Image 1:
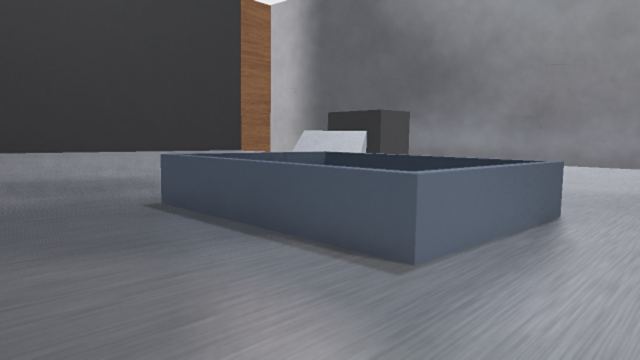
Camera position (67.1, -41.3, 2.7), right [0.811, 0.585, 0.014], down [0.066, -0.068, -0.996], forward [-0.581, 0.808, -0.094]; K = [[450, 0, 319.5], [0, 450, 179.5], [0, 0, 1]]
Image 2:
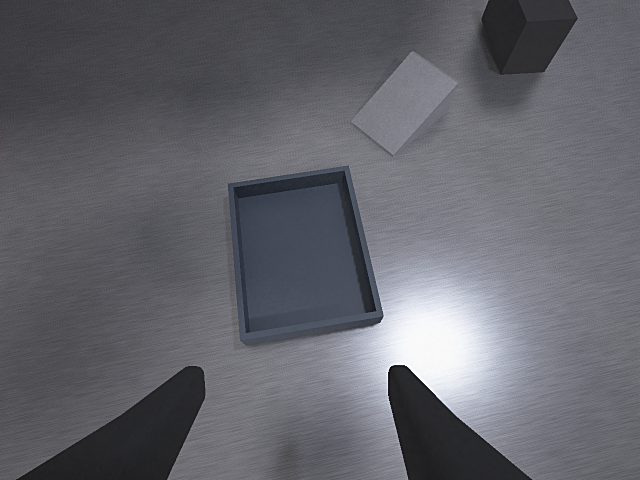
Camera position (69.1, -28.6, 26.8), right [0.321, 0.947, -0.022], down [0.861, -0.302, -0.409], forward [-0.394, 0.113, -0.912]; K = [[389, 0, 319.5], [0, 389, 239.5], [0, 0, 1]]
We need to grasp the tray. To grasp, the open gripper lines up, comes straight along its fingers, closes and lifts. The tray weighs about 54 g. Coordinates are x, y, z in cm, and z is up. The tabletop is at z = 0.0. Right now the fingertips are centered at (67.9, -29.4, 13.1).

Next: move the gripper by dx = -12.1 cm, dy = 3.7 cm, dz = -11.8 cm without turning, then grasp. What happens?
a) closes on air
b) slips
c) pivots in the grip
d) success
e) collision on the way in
e

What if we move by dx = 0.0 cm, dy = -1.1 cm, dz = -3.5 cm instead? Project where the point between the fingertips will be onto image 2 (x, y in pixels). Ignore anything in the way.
(278, 398)

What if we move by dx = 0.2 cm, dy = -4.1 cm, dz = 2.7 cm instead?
(138, 436)

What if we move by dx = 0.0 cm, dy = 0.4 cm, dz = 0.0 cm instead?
(307, 378)

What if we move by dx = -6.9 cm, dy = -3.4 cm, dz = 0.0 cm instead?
(160, 235)

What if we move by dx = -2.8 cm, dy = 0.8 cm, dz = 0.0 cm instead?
(295, 297)

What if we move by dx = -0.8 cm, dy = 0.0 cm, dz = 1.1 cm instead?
(285, 353)

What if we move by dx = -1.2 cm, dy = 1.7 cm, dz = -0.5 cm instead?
(333, 333)

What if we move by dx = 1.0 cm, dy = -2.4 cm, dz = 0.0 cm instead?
(233, 439)
